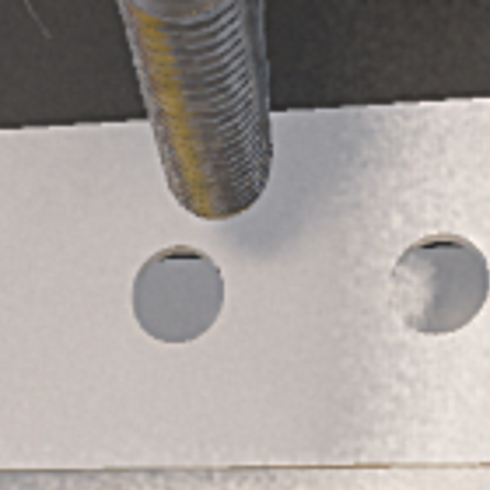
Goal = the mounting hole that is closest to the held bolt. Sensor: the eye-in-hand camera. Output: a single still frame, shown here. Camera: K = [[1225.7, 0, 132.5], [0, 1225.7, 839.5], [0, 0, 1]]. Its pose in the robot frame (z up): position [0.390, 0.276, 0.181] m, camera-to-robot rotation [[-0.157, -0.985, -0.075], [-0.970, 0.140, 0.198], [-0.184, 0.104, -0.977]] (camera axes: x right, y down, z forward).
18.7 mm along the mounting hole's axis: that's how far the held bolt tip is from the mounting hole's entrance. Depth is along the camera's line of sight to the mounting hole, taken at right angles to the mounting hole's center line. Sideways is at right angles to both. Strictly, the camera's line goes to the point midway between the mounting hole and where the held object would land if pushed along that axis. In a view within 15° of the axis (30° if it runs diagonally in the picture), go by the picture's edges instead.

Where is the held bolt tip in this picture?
(219, 166)
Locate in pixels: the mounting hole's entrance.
(177, 294)
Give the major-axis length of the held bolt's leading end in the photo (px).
111
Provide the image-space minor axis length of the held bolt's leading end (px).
102
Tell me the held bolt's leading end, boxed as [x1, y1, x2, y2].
[167, 111, 271, 221]
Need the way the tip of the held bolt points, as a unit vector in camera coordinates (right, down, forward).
[0.14, -0.12, 0.98]
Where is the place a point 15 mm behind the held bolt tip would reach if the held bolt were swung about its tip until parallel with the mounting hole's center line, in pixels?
(197, 86)
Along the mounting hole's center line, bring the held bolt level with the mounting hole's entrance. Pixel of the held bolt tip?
(239, 242)
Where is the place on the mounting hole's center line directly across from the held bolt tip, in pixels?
(147, 228)
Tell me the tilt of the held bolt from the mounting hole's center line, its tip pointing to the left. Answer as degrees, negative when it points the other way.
2.2
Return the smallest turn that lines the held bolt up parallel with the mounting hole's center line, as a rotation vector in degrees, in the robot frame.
[-2, 1, 0]
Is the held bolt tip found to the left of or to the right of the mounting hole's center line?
Right
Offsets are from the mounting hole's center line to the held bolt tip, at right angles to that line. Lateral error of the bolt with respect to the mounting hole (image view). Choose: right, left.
Right
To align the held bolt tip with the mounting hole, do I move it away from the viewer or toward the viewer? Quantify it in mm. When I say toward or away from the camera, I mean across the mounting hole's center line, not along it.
2 mm toward
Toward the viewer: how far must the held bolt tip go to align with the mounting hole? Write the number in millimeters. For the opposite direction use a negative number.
2
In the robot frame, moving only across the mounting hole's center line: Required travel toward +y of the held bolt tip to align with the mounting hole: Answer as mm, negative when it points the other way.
7
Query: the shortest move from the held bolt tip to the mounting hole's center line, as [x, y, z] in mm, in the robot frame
[-3.8, 7.4, 0.0]
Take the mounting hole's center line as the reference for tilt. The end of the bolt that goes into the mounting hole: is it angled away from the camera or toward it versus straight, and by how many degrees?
Away from the camera, 1.6°
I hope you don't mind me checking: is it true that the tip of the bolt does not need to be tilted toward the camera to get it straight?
No
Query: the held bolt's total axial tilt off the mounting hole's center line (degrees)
2.7
